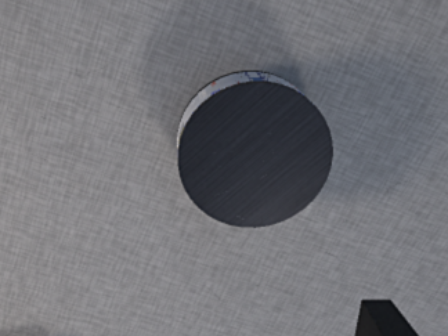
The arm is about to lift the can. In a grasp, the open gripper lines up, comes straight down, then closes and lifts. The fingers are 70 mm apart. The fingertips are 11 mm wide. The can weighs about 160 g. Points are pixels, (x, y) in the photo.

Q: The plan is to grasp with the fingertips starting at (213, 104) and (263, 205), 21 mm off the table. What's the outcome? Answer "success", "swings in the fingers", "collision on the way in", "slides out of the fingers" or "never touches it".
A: collision on the way in
